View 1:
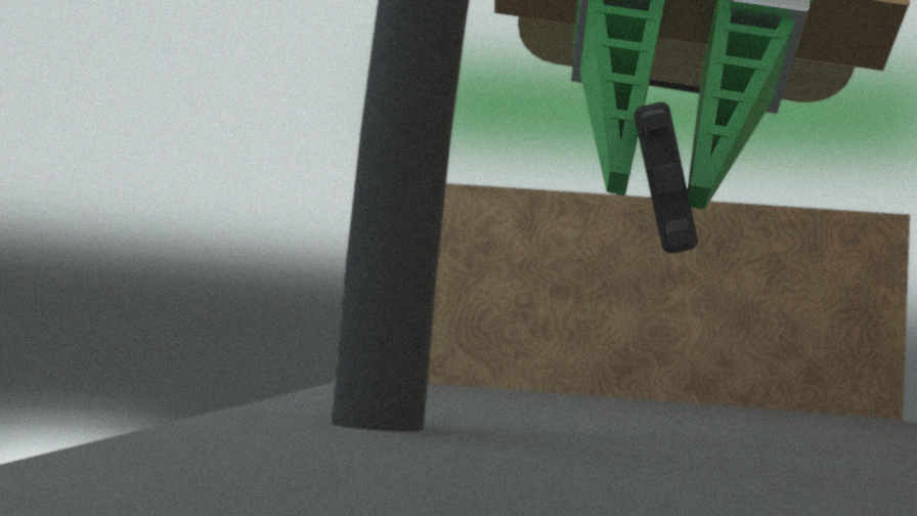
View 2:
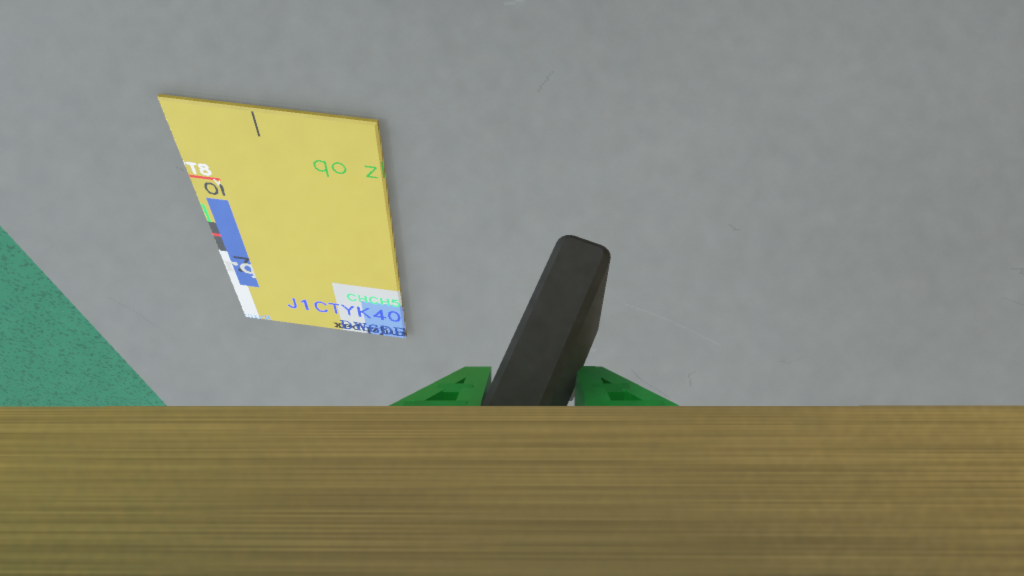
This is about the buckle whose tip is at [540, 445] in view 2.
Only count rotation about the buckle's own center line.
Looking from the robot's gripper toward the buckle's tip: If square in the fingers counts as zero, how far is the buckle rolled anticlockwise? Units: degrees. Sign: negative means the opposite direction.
-23
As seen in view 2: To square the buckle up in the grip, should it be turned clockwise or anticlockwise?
anticlockwise
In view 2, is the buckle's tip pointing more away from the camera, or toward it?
away
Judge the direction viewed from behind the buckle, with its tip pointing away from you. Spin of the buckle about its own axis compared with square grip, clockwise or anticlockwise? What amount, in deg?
23 deg clockwise
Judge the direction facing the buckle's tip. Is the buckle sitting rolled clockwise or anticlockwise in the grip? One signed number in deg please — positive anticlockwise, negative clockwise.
23
